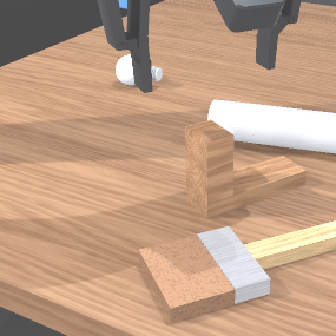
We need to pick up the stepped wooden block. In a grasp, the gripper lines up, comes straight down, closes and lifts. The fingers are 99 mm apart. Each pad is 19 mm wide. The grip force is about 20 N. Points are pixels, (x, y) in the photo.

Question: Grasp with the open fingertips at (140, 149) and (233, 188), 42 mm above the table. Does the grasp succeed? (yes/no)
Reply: no
